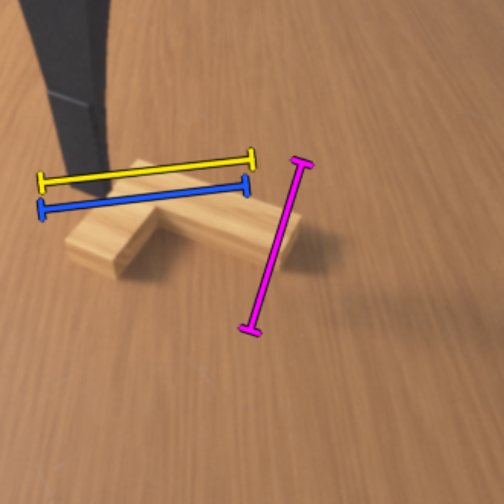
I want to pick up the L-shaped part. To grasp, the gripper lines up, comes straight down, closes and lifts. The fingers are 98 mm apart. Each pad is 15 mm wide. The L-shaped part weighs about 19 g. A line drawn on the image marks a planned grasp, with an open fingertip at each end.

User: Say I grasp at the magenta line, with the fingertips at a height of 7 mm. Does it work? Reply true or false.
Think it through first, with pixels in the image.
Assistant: Open fingertips: [250, 330] and [302, 162]
Way in: clear.
The fingers overlap it by 6 mm from their tips.
Width at the pads: 23 mm
Once gripped, the pads press on it head-on.
Weight: about 19 g
Center of mass: [178, 218], 44 mm horizontally from the middle of where it's gripped
The pads can hold that.
Answer: true
